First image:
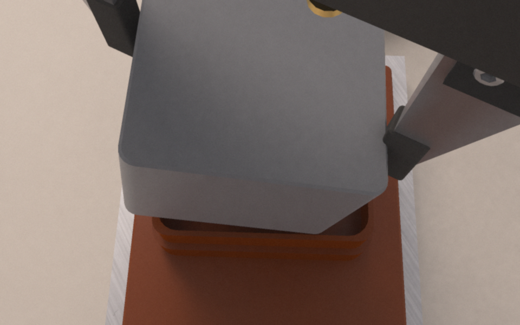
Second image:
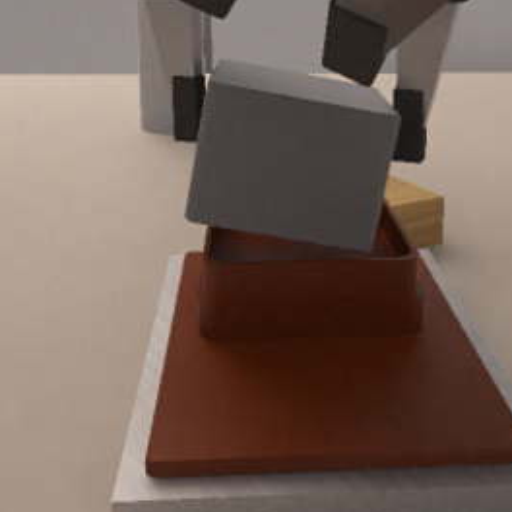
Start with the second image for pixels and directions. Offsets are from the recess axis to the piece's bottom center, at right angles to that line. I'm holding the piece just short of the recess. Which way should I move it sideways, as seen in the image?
Right.

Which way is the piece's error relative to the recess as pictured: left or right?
Left

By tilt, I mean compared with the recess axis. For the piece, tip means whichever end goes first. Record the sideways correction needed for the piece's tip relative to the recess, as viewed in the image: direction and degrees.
Right, 11.2°

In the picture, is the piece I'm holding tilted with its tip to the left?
Yes

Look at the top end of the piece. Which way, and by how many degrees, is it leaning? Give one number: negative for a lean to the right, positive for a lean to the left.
-11.2°

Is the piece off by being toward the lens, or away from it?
Toward the lens, 2 mm.

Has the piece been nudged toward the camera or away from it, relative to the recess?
Toward it

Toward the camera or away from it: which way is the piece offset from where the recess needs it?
Toward
